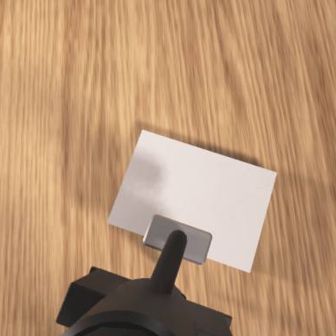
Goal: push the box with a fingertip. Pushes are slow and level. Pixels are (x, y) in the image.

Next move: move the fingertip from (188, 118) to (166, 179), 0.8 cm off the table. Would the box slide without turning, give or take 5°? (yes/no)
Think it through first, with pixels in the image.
In the image, it goes mostly down.
The center of mass is at (193, 198).
The push's line passes left of the center of mass.
Pushing down, left of the center of mass, turns it counterclockwise.
Answer: no
